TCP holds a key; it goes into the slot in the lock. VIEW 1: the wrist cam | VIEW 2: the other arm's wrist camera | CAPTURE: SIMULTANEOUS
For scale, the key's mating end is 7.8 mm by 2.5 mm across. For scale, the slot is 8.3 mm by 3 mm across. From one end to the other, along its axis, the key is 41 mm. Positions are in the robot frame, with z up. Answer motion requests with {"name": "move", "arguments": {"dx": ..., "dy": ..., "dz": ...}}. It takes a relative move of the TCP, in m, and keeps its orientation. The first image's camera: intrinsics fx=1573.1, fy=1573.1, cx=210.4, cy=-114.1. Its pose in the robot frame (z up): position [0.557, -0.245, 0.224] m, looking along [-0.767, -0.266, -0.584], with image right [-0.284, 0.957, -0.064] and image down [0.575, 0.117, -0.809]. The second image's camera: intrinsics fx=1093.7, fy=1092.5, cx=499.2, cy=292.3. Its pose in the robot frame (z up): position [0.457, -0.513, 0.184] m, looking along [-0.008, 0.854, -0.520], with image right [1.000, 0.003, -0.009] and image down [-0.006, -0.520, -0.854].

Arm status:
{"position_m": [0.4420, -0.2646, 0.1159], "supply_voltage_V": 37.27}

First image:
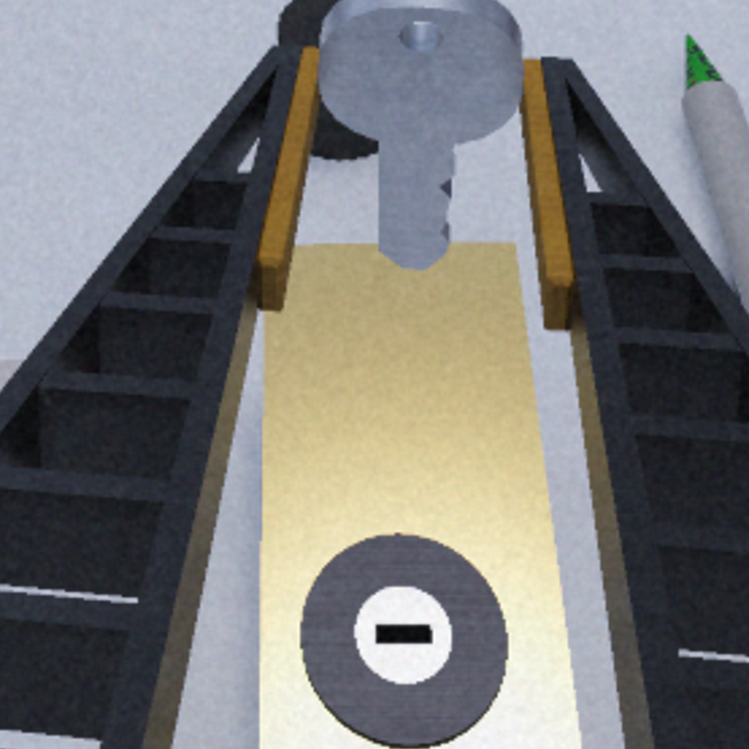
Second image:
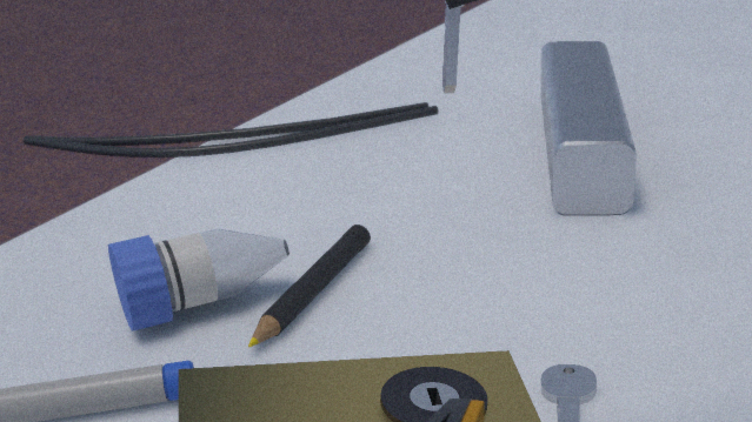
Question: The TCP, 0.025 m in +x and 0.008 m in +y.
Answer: {"name": "move", "arguments": {"dx": 0.0250, "dy": 0.0080, "dz": 0.0000}}

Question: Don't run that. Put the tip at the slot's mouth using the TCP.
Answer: {"name": "move", "arguments": {"dx": -0.0068, "dy": -0.0018, "dz": -0.0891}}
